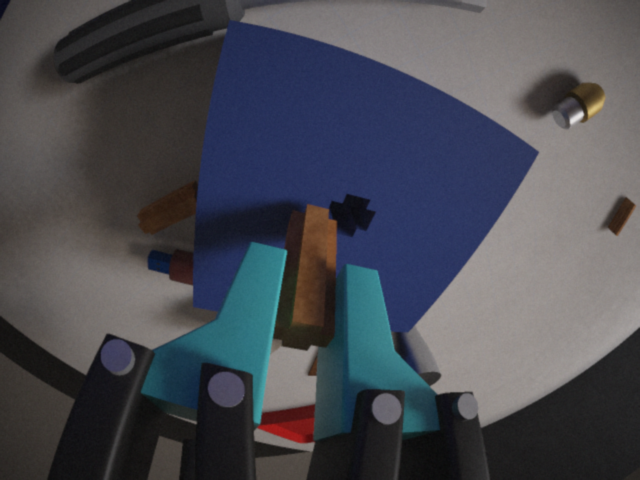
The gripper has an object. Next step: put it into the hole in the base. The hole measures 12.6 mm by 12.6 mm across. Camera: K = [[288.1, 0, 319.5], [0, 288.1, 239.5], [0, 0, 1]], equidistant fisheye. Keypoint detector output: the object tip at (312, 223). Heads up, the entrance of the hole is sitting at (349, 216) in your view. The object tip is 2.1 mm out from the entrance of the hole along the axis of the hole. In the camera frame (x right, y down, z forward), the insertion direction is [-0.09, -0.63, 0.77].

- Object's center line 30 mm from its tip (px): (301, 331)
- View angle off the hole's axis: 36 deg
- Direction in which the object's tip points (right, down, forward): [0.05, -0.70, 0.71]
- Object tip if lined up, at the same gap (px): (351, 221)
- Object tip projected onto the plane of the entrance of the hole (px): (311, 218)

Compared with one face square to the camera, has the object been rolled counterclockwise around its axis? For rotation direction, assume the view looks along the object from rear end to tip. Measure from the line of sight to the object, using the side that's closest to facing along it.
No

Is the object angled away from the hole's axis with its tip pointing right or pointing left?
Right

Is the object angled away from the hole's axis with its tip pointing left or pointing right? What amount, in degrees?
Right, 9 deg

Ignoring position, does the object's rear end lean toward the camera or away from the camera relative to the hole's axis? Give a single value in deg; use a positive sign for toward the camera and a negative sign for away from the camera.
-4

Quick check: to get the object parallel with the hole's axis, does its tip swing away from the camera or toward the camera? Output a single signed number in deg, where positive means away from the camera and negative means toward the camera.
4
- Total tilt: 10 deg
